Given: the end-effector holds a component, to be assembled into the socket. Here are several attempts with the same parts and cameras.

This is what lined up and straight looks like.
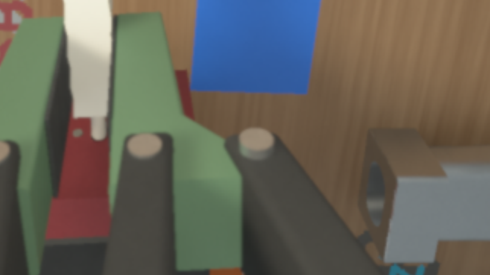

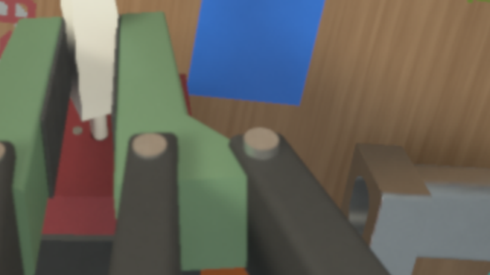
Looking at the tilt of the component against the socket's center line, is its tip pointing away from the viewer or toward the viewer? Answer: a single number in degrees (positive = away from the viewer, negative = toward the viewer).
-1

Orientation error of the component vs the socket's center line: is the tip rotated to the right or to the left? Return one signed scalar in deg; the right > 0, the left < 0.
5

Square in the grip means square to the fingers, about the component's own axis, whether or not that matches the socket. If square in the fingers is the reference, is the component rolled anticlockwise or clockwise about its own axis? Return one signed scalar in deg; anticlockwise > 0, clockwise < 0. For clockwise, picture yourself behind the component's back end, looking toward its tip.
20

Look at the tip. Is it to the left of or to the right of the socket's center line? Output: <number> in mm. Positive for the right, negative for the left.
0.0

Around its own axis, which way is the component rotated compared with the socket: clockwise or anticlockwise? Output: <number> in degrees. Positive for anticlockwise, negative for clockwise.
20

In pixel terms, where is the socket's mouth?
(99, 131)

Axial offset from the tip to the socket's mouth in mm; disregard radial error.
0.8 mm

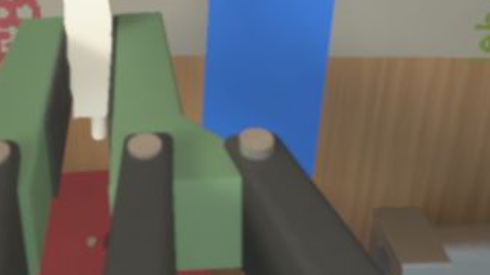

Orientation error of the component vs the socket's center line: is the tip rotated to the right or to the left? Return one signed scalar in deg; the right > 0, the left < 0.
-2

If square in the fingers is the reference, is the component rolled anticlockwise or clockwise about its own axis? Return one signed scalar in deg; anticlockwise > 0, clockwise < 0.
0

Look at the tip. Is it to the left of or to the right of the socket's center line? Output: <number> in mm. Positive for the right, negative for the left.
0.0

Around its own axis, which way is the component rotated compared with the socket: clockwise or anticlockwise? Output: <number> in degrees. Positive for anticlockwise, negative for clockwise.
0

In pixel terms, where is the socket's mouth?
(112, 240)

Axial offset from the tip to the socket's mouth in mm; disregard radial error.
26.3 mm

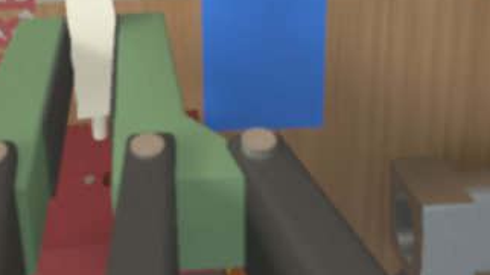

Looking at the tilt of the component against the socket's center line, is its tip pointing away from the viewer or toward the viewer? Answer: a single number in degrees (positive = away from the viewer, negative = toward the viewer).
6

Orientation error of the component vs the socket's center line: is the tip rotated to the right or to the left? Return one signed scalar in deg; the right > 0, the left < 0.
-4

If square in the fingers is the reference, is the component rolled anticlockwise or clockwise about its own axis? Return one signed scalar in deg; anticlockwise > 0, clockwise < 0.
8

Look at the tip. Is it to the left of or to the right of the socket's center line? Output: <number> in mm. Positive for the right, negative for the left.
-0.7

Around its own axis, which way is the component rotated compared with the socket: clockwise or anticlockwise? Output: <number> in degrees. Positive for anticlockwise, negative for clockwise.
8

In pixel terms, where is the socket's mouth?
(111, 178)

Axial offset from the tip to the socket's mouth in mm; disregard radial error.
9.4 mm

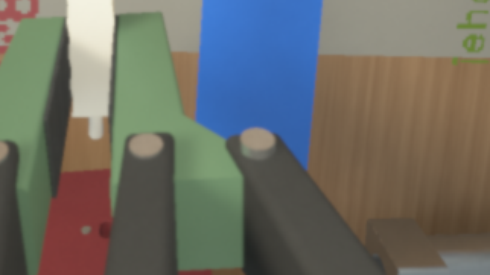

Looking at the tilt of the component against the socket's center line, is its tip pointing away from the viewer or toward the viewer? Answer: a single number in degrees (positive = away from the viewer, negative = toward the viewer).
9

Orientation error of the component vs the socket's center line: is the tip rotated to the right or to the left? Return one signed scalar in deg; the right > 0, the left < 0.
-2

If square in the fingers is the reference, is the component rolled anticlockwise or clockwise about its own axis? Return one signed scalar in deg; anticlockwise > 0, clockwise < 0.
2

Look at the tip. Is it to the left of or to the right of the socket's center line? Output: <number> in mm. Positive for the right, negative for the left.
-0.9

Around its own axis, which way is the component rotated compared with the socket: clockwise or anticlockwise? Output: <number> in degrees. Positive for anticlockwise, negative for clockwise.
0

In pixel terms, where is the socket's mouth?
(107, 229)

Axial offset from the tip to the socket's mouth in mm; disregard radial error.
22.3 mm

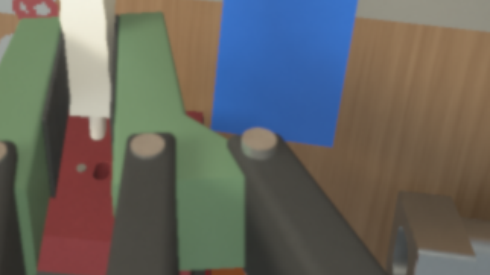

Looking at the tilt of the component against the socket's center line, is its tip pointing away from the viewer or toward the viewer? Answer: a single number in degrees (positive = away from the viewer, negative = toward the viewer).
0

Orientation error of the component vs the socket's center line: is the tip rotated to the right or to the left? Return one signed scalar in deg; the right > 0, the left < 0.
0

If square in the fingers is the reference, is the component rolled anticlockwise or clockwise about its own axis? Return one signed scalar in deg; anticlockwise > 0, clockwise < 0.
-10

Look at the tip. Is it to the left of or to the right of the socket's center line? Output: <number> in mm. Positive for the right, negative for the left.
0.0

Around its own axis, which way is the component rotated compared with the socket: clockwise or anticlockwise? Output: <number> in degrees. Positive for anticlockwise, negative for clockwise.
0

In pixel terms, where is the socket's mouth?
(102, 170)

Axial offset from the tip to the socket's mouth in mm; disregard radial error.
9.9 mm

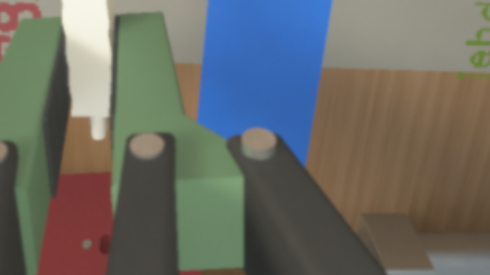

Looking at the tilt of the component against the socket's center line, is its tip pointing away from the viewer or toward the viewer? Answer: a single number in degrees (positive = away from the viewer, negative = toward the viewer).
-1

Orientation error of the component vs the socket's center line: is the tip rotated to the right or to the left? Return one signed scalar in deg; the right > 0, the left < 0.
0

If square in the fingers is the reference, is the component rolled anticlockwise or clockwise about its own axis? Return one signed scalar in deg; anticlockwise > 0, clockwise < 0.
-6

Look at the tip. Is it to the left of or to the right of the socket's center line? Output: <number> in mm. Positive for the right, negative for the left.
0.4

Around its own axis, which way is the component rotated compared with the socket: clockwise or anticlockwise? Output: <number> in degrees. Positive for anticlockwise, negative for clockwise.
-6

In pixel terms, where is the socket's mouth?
(107, 243)

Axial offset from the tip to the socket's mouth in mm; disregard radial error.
29.7 mm

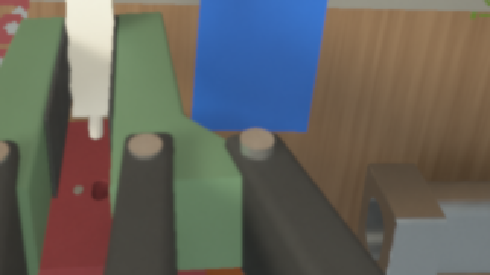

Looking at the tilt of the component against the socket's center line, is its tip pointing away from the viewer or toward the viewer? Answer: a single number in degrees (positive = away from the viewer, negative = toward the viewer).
0

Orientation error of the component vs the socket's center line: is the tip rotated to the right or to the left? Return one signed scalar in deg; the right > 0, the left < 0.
-3

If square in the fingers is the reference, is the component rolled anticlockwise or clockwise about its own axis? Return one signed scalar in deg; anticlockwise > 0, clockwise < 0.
0

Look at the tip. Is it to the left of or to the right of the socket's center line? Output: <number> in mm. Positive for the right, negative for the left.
0.6

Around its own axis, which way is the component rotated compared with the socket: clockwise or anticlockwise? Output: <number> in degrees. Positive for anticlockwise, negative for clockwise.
0

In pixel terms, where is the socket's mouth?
(100, 189)

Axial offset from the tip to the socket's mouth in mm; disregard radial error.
11.7 mm
